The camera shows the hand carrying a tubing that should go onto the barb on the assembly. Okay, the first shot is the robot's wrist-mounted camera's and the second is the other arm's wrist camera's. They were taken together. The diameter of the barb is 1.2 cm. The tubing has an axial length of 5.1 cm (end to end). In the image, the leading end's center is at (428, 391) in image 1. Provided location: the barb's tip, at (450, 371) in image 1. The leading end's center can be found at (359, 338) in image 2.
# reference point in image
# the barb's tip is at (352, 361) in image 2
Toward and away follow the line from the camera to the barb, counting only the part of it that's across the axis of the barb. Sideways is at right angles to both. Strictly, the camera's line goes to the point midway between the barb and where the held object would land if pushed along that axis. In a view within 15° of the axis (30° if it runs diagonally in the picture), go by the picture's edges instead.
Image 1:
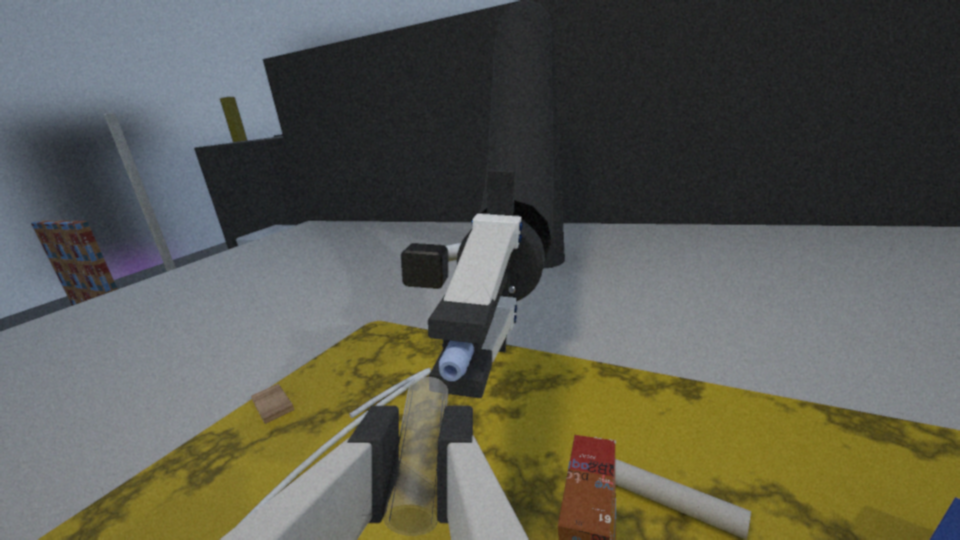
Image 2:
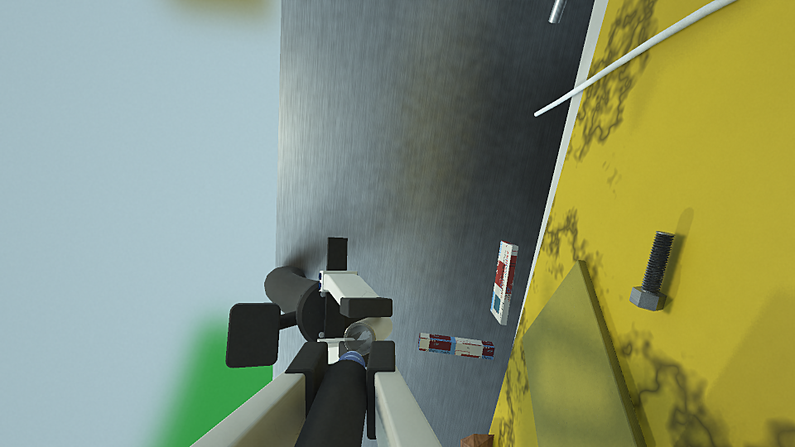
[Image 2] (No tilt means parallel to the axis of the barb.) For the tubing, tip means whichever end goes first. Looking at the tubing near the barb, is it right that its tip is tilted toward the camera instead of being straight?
Yes
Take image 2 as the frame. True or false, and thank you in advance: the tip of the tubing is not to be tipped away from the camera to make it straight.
False
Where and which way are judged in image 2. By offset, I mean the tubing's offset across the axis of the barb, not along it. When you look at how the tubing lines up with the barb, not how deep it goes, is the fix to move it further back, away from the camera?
Yes
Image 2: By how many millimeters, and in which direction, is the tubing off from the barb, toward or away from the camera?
6.1 mm toward the camera
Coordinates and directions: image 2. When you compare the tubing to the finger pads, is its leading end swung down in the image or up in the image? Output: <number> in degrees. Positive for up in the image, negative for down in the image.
0
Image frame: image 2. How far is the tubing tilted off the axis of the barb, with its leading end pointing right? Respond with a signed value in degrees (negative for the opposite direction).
-12
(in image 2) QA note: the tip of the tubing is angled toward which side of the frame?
Left
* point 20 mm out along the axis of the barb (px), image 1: (436, 401)
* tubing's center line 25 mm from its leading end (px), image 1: (421, 444)
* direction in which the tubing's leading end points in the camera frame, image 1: [-0.01, -0.49, 0.87]
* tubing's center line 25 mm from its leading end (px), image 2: (371, 331)
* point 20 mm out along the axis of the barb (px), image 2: (357, 344)
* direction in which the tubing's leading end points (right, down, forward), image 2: [-0.14, -0.17, -0.98]
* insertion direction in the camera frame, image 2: [0.02, 0.03, -1.00]
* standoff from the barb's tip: 12.1 mm
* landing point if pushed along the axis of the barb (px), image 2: (357, 348)
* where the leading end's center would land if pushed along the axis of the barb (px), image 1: (437, 373)
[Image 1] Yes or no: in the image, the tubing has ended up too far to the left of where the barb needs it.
Yes
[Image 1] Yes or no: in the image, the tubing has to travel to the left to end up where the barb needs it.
No
